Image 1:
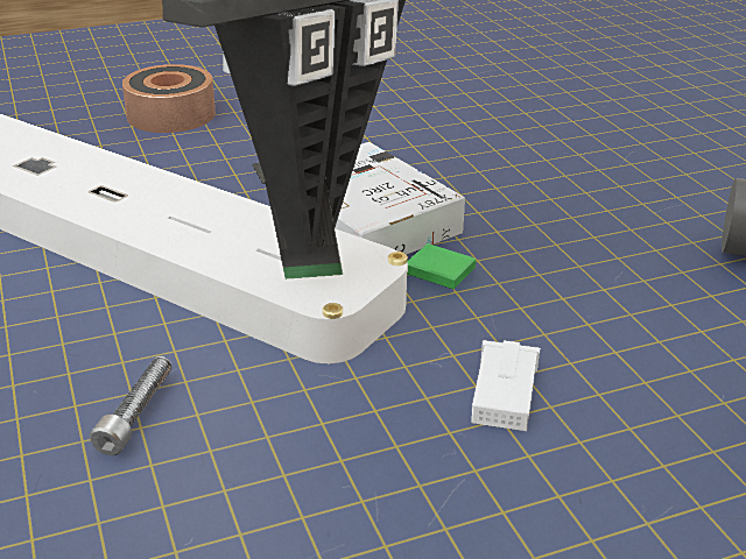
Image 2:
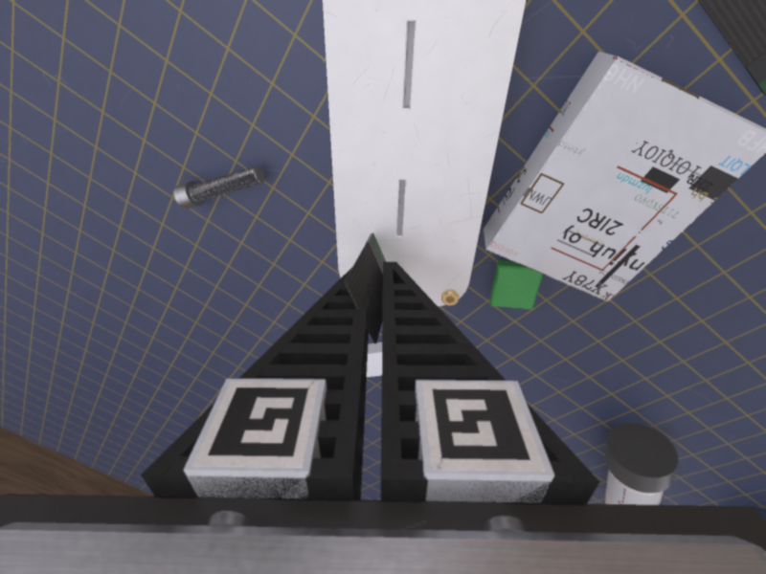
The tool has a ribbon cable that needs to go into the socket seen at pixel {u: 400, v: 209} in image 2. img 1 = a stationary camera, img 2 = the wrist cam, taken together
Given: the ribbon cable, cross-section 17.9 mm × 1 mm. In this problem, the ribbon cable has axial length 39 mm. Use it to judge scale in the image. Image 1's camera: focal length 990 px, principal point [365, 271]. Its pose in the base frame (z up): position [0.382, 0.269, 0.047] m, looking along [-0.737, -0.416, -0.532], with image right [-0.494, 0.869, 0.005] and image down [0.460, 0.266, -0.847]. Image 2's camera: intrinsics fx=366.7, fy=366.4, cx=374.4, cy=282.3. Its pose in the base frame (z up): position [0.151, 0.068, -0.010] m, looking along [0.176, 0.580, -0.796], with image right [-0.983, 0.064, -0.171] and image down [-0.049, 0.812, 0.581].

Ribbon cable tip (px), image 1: [314, 276]
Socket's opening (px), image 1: [280, 257]
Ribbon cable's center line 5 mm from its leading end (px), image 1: [311, 261]
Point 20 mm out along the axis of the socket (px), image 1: [277, 201]
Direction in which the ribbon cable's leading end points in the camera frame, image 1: [0.15, 0.89, 0.42]
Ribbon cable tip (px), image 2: [382, 257]
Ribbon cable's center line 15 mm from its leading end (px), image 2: [375, 274]
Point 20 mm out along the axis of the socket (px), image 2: [392, 241]
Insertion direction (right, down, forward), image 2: [0.17, -0.58, 0.80]
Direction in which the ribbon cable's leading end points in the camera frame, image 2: [0.16, -0.41, 0.90]
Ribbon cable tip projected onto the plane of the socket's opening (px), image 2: [383, 254]
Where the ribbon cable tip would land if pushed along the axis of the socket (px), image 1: [314, 281]
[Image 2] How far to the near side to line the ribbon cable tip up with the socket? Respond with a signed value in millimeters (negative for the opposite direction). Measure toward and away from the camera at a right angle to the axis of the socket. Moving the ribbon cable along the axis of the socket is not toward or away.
17.5
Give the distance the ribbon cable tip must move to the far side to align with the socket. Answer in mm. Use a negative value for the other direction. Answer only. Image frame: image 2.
-17.5
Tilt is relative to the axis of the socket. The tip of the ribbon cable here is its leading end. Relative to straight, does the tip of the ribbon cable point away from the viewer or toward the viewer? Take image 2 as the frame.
away
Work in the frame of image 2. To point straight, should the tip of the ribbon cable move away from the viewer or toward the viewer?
toward
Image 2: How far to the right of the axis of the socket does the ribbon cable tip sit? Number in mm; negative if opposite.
-1.4
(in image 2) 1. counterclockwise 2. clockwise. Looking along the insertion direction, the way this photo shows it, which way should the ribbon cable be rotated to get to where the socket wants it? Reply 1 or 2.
2
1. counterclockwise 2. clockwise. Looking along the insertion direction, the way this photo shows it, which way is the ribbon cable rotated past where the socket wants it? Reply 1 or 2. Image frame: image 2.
1
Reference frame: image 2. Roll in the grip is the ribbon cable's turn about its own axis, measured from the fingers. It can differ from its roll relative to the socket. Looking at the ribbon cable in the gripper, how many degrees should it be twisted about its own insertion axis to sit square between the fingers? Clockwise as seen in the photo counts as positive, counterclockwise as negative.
23°
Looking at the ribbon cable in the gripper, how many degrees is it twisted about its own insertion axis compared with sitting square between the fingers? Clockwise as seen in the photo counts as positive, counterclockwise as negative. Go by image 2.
-23°
